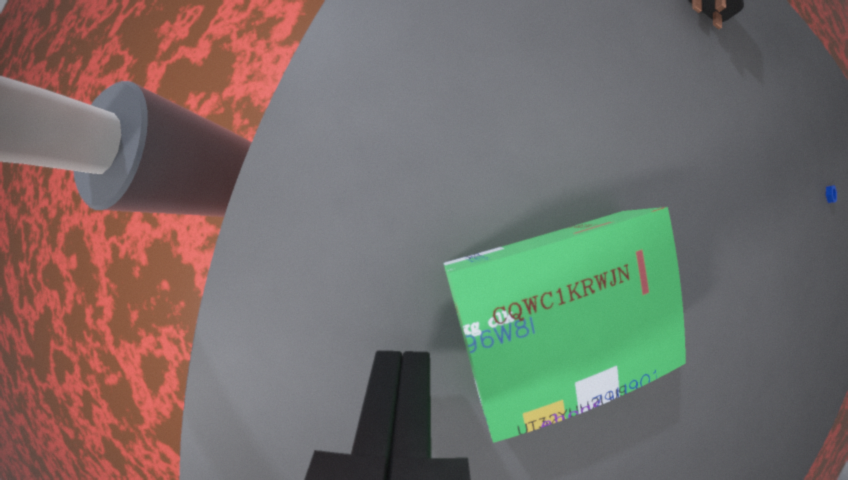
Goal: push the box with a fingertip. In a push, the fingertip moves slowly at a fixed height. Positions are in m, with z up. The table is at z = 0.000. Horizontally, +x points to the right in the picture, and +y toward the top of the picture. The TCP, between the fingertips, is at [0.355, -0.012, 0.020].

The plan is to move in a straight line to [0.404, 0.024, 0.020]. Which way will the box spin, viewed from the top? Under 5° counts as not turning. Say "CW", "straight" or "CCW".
CW
